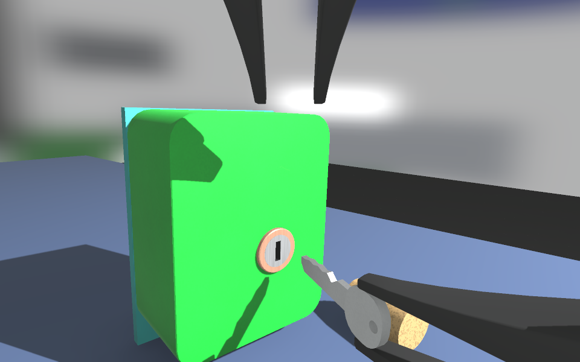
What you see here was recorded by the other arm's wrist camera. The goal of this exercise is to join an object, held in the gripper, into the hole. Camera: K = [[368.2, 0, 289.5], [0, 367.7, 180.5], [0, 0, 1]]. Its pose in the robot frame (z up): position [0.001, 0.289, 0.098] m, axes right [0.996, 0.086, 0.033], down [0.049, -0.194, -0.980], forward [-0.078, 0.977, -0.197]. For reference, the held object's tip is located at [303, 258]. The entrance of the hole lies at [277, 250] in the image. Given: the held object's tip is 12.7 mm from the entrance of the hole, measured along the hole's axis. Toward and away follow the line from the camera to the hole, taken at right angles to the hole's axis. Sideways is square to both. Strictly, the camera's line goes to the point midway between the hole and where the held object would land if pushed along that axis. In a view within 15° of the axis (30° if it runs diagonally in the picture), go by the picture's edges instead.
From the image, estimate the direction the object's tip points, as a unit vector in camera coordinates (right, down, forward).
[-0.47, -0.28, 0.84]
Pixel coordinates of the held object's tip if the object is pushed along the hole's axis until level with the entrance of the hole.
[284, 249]
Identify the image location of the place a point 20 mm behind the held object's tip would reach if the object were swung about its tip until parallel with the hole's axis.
[339, 275]
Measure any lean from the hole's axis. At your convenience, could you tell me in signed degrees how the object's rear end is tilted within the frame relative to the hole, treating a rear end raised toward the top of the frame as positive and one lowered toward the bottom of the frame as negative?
-11°
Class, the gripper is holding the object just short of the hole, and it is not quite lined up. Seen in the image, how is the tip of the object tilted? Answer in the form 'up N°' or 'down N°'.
up 11°
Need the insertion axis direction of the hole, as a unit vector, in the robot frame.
[-0.71, 0.70, 0.00]
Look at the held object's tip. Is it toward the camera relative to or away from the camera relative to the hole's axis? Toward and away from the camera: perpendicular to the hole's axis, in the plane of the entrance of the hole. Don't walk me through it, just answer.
away
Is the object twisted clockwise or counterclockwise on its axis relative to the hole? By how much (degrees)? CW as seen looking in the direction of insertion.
2 degrees counterclockwise
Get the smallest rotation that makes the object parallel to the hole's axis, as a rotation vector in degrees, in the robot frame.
[-4, -4, 12]
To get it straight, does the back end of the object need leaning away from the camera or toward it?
Away from the camera
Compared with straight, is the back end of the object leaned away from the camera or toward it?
Toward the camera
